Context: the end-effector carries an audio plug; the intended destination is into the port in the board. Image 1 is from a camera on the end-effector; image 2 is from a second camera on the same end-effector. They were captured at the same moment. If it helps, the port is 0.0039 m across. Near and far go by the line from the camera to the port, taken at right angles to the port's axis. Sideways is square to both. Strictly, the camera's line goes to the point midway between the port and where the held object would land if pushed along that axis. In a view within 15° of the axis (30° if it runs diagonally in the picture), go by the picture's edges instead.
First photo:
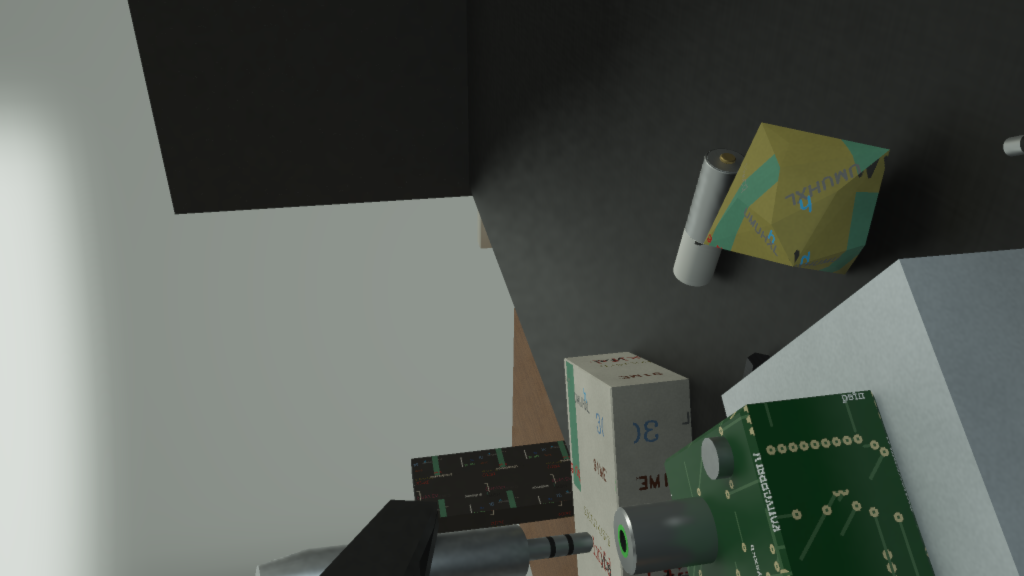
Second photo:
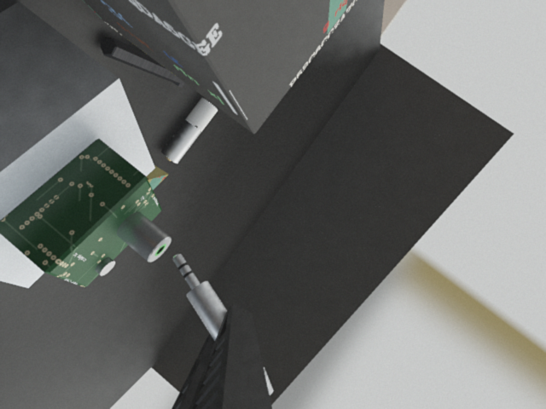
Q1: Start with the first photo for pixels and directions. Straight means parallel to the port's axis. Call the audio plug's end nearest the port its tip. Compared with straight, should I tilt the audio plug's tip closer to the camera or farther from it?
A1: Closer to the camera.
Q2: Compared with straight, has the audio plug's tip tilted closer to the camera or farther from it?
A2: Farther from the camera.
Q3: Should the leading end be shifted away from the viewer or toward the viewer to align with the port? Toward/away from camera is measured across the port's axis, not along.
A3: toward
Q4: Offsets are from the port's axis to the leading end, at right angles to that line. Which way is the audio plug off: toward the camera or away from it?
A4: Away from the camera, 2.0 mm.
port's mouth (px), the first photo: (623, 541)
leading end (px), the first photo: (589, 541)
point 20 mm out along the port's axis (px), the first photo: (510, 557)
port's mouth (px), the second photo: (160, 250)
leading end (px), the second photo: (176, 255)
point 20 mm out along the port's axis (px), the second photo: (203, 285)
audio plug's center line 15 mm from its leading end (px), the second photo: (198, 290)
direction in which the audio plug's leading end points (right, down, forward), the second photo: [-0.58, -0.78, 0.22]
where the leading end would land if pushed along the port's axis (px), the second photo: (164, 246)
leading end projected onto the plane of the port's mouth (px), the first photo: (619, 537)
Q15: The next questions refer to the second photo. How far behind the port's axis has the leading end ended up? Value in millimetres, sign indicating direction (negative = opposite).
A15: 1.0
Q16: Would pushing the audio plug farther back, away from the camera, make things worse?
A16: Yes
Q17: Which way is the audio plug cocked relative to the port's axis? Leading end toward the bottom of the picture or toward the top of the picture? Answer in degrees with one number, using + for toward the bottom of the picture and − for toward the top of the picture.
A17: -17
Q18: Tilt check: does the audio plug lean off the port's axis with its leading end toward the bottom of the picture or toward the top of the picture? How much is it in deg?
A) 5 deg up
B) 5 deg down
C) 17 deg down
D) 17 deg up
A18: D
